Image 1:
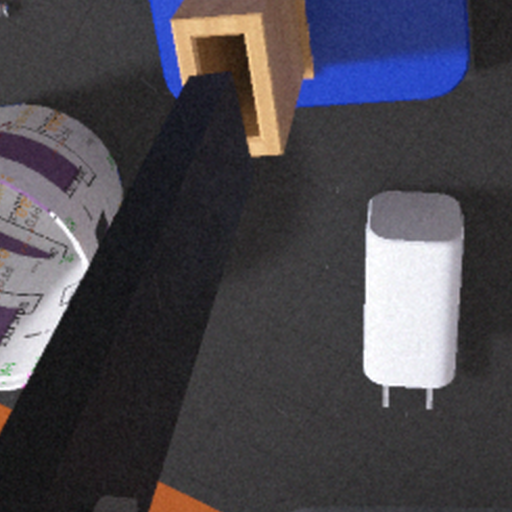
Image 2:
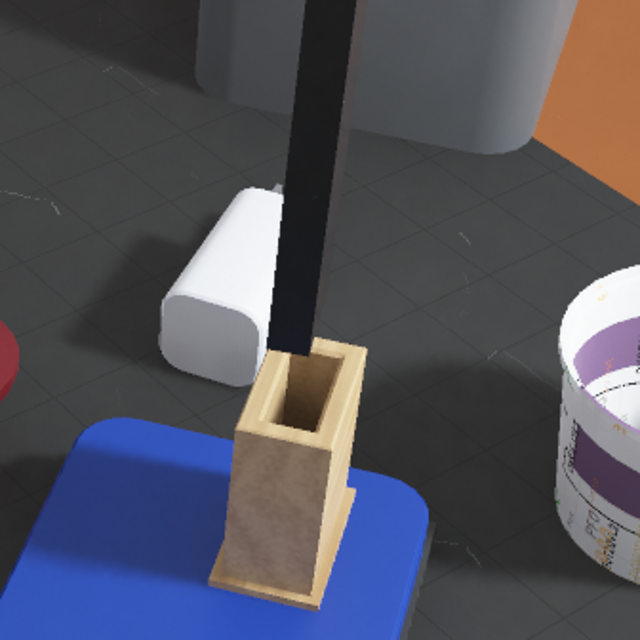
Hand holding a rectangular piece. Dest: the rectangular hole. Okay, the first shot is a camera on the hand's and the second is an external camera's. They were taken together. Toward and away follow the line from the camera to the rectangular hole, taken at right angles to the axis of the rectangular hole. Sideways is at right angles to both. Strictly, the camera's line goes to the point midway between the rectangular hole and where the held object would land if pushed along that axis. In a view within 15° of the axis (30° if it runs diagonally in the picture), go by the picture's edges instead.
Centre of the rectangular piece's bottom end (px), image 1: [222, 124]
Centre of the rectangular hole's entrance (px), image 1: [227, 89]
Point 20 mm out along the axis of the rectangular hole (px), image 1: [206, 138]
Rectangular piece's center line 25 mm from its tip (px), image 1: [191, 201]
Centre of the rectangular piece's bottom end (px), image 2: [297, 318]
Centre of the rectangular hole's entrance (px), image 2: [302, 386]
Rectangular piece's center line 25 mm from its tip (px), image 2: [311, 209]
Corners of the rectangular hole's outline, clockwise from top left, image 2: [291, 344], [341, 355], [315, 429], [263, 418]
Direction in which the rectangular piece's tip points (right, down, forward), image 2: [-0.02, 0.74, 0.67]
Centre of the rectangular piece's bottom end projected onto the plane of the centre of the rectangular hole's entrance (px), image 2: [289, 387]
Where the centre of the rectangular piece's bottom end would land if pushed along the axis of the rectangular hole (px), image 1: [238, 83]
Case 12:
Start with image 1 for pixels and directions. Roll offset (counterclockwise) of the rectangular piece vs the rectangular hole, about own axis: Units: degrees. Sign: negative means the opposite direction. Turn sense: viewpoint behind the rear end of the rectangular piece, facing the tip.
3
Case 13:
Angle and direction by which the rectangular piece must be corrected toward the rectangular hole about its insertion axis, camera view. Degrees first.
3° clockwise
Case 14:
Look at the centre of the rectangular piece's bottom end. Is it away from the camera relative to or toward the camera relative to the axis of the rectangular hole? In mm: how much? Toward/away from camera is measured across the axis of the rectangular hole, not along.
Toward, 2 mm
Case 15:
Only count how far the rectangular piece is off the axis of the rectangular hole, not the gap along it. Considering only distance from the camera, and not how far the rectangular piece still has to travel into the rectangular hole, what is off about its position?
It is too close to the camera
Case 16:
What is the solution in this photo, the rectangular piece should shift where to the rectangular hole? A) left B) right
A
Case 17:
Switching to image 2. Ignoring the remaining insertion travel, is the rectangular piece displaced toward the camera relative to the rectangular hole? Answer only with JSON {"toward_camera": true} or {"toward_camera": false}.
{"toward_camera": true}
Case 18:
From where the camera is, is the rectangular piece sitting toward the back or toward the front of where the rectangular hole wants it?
front
